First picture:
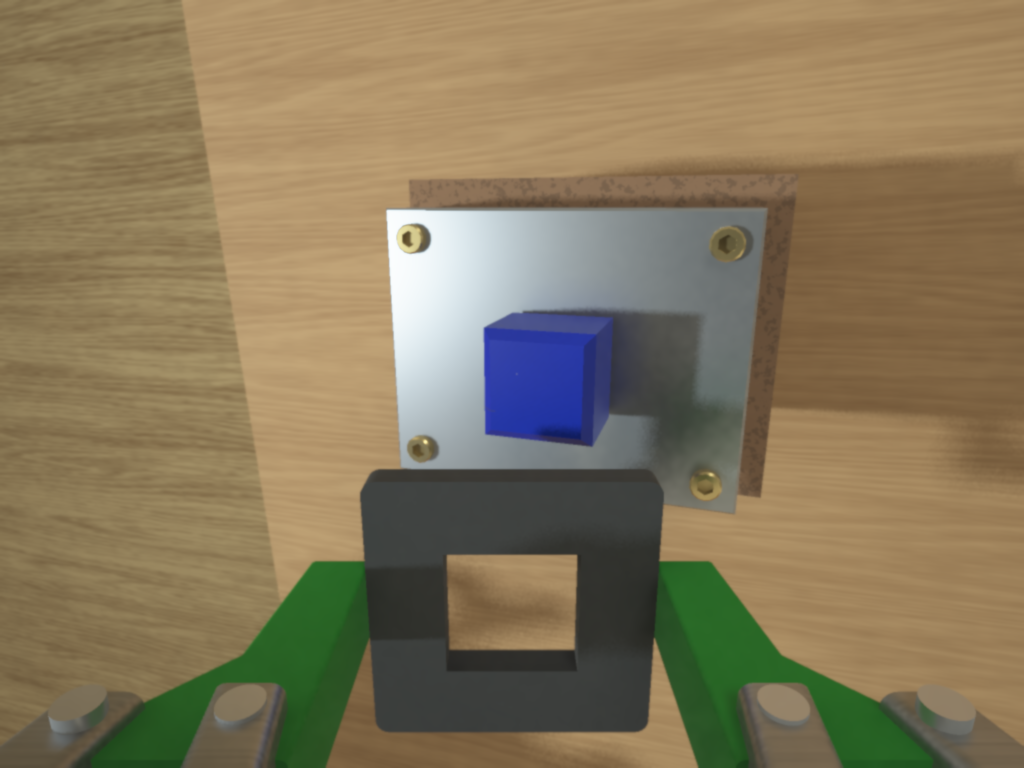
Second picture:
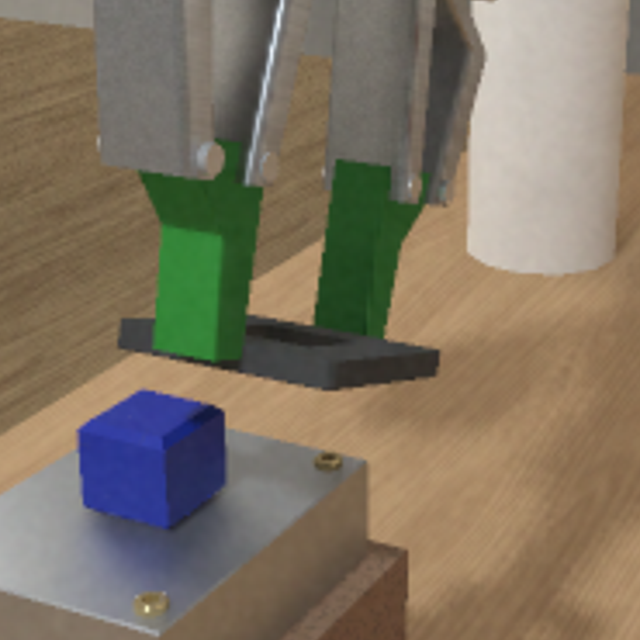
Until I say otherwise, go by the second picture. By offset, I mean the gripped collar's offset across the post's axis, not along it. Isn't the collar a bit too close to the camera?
Yes
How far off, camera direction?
14.8 mm too close to the camera.
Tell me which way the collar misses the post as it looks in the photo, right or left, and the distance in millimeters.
Right, 22.7 millimeters
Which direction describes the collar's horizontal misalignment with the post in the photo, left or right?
Right
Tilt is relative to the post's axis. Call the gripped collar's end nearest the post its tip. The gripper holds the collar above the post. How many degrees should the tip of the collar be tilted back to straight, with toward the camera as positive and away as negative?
-15°
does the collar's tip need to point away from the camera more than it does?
yes
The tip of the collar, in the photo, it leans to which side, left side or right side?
left
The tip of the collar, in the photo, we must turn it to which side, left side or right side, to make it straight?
right
